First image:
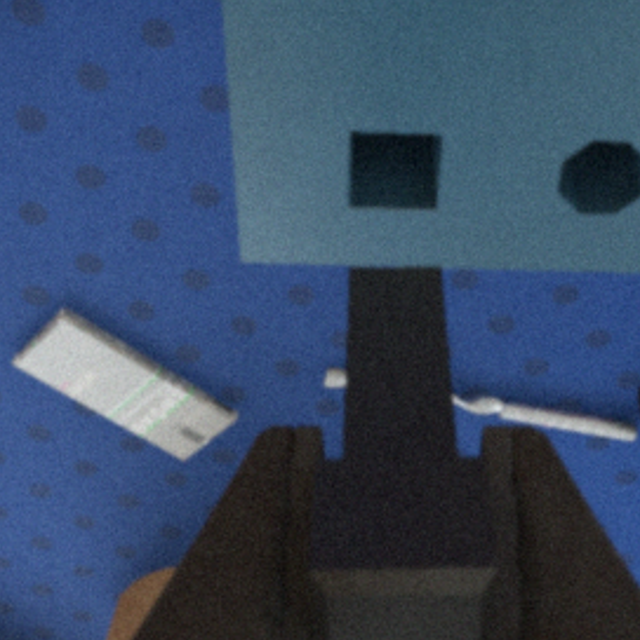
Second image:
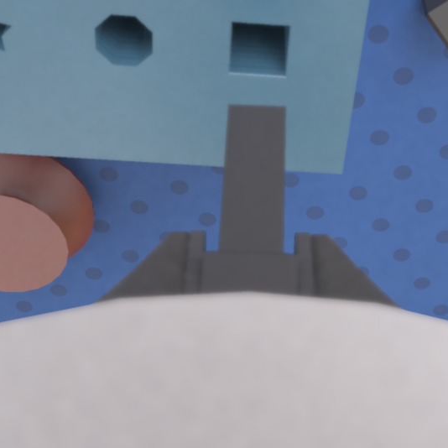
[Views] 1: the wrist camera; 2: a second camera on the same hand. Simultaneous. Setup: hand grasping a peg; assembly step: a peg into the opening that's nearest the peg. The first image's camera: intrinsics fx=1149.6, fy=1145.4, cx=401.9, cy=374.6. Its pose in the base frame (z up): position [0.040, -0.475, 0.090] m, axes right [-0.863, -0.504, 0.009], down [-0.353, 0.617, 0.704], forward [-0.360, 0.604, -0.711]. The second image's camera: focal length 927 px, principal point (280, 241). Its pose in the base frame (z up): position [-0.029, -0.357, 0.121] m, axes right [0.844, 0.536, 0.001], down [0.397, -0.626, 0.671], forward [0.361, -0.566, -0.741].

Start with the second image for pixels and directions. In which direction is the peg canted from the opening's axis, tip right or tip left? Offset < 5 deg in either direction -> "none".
none
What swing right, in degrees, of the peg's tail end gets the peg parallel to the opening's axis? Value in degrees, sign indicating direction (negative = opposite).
0
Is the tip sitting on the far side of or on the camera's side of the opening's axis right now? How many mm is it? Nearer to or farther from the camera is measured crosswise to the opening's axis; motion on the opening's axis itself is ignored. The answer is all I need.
0.1 mm to the far side
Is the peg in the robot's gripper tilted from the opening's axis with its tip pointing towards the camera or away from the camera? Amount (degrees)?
9 deg towards
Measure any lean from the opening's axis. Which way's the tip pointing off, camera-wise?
Toward the camera.
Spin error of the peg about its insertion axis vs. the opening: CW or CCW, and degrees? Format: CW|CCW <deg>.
CCW 2
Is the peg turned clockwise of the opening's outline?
No.
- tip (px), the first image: (395, 305)
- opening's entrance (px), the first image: (394, 172)
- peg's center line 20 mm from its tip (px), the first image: (399, 458)
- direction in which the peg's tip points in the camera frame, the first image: [-0.02, -0.59, 0.81]
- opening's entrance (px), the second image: (259, 50)
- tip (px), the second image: (256, 126)
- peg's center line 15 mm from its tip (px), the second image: (253, 209)
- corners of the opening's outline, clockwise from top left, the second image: (231, 22), (290, 26), (285, 76), (229, 73)
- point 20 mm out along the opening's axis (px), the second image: (256, 127)
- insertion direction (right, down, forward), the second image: [0.00, -0.67, 0.74]
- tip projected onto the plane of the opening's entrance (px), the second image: (259, 50)
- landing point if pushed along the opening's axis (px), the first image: (394, 171)
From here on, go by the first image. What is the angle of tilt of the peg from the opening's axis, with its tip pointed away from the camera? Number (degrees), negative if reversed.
9
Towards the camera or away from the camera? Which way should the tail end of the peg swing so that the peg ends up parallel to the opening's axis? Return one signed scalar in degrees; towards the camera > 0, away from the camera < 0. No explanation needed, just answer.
-9
